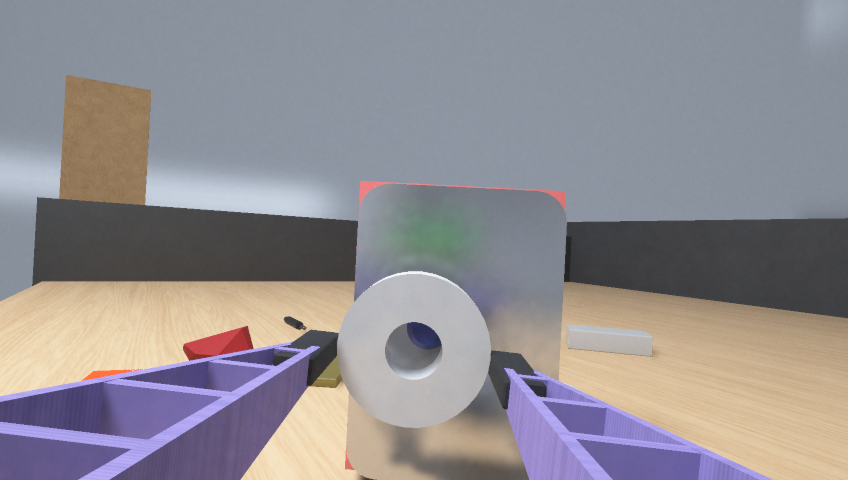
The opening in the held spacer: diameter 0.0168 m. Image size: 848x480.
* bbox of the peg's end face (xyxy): [412, 314, 443, 344]
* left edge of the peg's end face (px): (412, 329)
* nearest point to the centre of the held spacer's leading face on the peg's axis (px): (427, 330)
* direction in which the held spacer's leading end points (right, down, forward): [0.01, 0.00, 1.00]
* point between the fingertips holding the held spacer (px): (413, 352)
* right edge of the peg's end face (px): (443, 329)
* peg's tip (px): (427, 329)
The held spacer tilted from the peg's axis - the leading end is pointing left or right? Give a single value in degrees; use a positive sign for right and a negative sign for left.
-0.7
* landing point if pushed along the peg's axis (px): (415, 341)
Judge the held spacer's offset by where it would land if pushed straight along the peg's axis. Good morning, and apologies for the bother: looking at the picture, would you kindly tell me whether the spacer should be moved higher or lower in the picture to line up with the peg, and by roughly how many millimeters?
Higher, by 4 mm
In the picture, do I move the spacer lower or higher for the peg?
Move it higher in the picture.
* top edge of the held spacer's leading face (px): (414, 271)
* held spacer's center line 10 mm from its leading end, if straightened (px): (413, 350)
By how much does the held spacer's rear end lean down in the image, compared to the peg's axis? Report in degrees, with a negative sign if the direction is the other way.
0.3
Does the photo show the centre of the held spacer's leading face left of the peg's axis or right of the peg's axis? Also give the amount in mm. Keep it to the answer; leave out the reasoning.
4 mm left
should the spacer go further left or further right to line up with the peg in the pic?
further right
